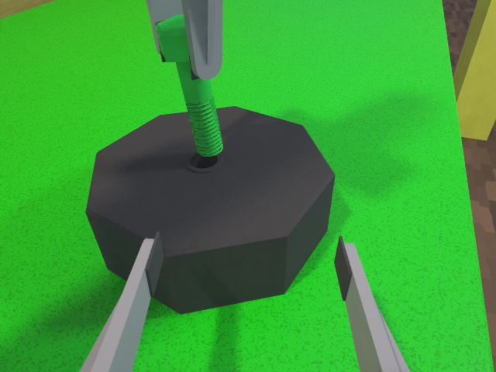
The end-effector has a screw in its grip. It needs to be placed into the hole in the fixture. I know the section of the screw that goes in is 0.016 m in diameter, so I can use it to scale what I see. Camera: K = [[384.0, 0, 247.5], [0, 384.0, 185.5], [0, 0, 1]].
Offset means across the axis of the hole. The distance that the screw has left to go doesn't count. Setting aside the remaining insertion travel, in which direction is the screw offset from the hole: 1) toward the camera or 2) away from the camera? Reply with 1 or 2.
2

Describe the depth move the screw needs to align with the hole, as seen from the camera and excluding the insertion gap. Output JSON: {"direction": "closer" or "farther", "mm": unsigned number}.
{"direction": "closer", "mm": 2.6}

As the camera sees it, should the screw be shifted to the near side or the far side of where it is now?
the near side

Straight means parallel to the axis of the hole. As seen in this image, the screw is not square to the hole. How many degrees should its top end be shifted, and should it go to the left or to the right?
5 degrees, to the right

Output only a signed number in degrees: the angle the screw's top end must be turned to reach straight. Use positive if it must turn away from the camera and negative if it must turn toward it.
2

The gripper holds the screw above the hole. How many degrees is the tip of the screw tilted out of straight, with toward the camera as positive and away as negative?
-2°

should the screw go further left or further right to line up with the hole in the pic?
further left

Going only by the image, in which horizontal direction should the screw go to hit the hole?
Leftward

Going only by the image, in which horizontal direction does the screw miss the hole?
Rightward
